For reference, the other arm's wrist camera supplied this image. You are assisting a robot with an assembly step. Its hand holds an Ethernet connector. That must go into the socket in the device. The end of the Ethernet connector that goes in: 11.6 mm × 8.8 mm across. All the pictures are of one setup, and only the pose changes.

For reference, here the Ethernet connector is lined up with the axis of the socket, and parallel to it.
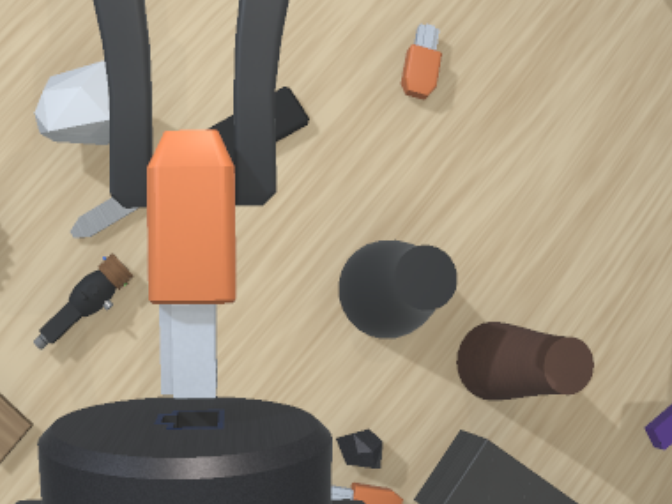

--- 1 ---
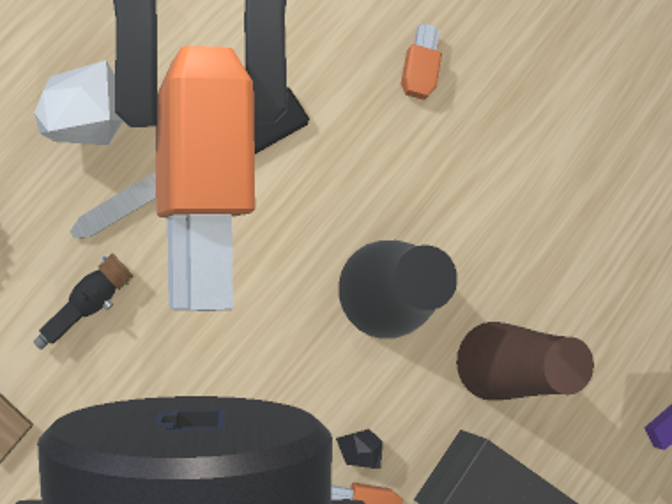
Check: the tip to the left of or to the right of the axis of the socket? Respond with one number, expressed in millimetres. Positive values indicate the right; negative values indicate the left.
1.6
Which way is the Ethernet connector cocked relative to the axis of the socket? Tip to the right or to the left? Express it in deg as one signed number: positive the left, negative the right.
0
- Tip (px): (204, 308)
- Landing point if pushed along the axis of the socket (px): (206, 417)

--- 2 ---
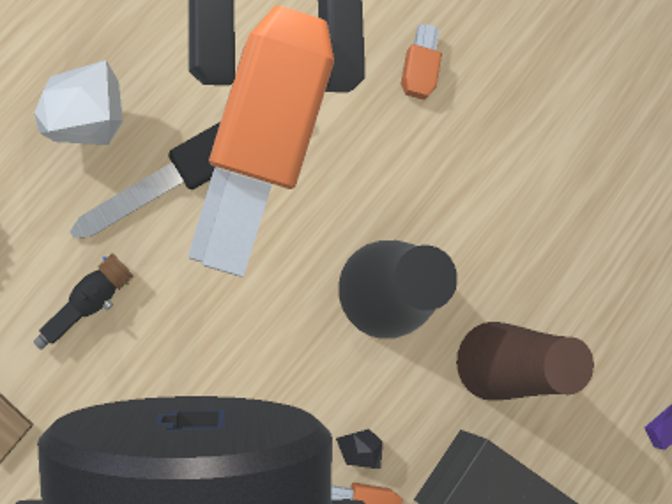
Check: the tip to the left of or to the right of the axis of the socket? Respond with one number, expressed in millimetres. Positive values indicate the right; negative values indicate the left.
4.3
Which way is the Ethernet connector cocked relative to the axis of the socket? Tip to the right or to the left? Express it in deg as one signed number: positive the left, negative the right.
18
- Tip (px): (221, 266)
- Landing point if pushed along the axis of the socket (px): (223, 418)

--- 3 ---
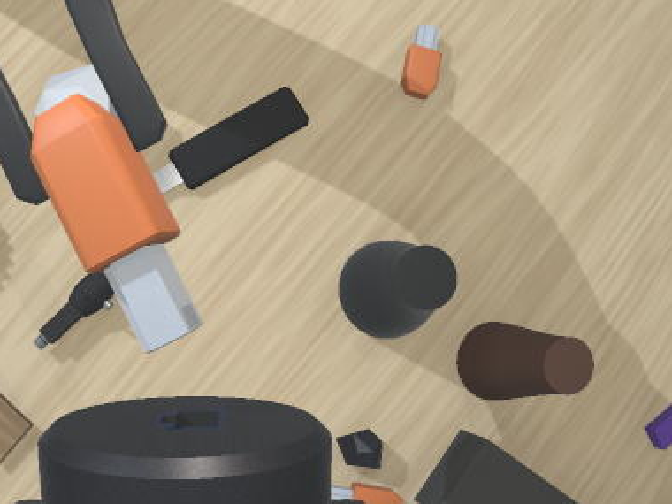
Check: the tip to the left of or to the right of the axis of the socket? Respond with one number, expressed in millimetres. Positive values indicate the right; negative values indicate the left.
-2.6
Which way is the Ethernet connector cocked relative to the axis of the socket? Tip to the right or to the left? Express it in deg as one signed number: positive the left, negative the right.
-26
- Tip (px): (179, 337)
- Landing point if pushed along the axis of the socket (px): (180, 420)

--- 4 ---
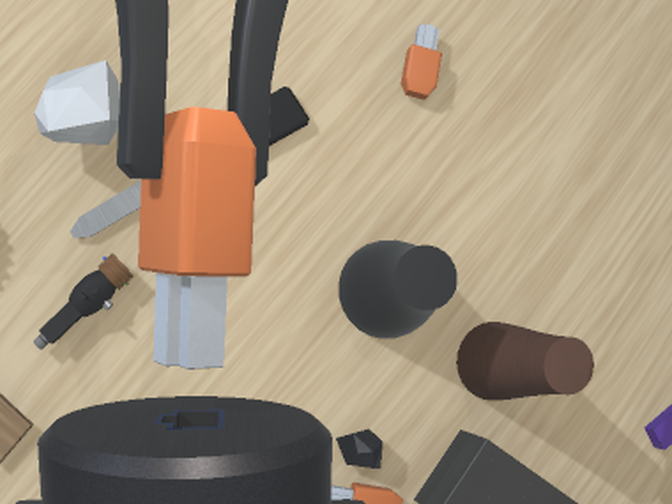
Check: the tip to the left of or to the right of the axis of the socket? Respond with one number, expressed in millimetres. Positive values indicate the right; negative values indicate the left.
-1.1
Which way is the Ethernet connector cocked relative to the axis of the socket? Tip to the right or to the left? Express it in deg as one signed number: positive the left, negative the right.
3
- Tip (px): (189, 362)
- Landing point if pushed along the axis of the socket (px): (190, 413)

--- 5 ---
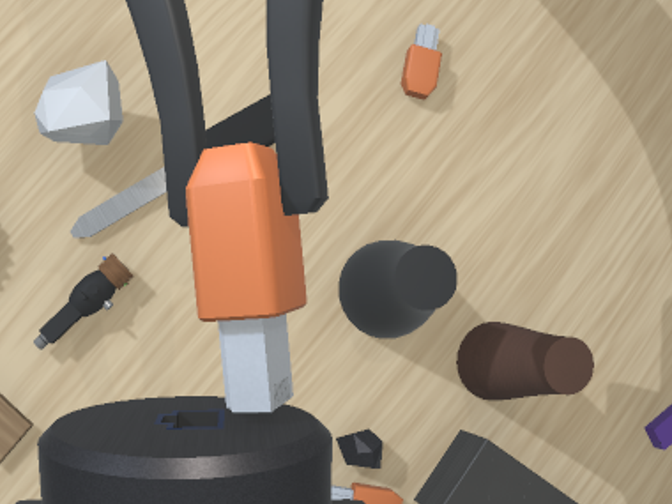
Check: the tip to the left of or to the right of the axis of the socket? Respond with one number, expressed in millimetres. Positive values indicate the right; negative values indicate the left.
10.9
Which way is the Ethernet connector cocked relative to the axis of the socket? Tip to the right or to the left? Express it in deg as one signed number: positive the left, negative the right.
-5
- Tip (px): (263, 405)
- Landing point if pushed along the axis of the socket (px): (263, 418)

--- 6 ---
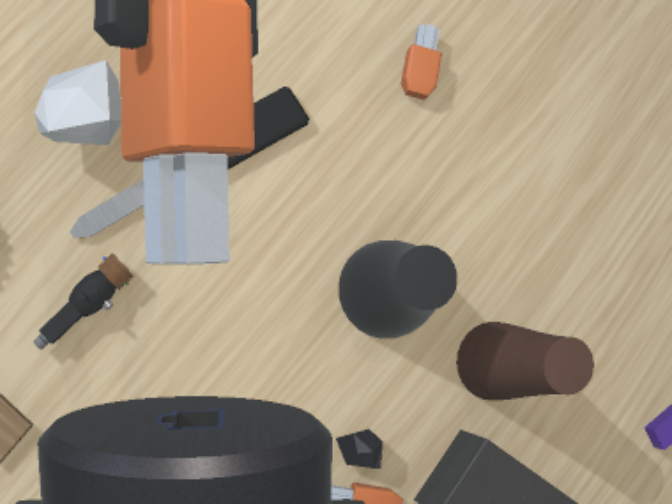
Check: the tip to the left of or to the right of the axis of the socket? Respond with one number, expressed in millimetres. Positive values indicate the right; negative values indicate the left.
-0.9
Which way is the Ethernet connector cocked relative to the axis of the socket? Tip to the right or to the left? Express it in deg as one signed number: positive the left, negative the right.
-1
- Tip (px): (188, 262)
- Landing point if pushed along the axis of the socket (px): (191, 439)

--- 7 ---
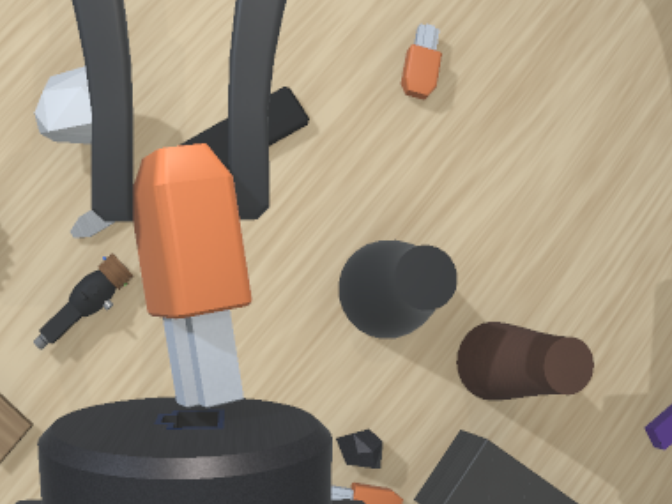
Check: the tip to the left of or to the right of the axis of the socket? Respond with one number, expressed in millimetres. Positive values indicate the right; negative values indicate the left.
2.6
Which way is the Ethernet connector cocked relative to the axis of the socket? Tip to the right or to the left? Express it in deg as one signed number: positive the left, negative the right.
-8
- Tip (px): (212, 399)
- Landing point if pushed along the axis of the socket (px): (212, 414)
